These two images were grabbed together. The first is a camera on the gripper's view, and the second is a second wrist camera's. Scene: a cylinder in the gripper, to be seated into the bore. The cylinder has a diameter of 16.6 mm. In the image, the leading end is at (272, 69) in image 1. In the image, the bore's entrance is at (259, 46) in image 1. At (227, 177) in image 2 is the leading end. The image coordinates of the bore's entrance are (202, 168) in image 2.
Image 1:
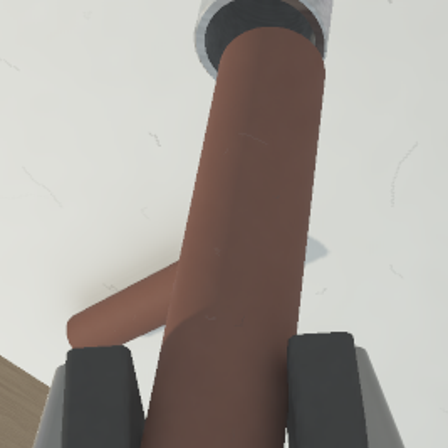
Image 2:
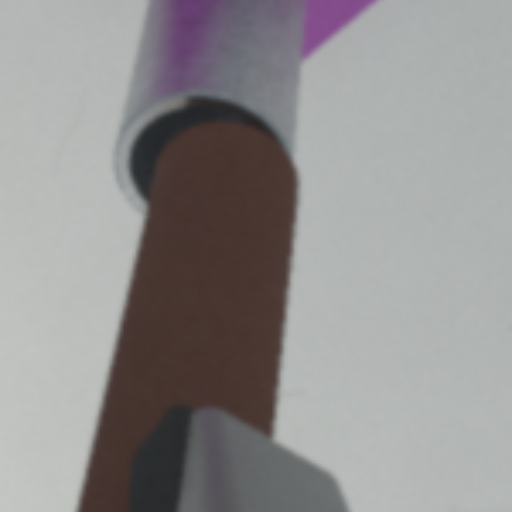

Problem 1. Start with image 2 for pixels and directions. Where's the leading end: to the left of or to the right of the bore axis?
right
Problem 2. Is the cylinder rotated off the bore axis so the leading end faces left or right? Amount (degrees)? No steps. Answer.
1° right
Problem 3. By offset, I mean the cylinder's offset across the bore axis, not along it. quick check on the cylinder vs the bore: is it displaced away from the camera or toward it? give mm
toward the camera, 1.0 mm
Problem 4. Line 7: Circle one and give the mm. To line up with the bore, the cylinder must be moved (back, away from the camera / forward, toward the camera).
Back, away from the camera, 1.0 mm
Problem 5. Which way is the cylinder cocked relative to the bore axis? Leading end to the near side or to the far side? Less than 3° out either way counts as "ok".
ok
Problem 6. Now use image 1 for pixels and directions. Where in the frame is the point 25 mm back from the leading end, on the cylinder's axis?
(254, 183)
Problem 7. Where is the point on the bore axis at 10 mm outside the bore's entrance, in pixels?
(251, 89)
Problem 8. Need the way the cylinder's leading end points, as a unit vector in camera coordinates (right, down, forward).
[0.15, -0.84, 0.53]
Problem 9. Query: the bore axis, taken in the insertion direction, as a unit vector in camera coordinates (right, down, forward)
[0.16, -0.85, 0.50]
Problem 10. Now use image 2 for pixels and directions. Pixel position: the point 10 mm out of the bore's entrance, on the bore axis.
(194, 221)
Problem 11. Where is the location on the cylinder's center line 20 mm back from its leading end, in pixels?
(209, 287)
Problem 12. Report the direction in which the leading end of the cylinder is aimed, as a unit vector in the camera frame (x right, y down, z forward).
[0.11, -0.43, 0.89]
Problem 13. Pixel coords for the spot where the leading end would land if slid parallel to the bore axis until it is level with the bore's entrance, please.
(229, 164)
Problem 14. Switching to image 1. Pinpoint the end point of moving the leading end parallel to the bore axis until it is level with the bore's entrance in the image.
(274, 58)
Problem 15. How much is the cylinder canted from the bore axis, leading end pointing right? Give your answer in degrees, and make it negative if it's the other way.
0
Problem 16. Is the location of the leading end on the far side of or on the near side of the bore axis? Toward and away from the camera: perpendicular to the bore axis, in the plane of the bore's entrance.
far side
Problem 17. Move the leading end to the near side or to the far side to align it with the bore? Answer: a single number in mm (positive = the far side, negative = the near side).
-1.9
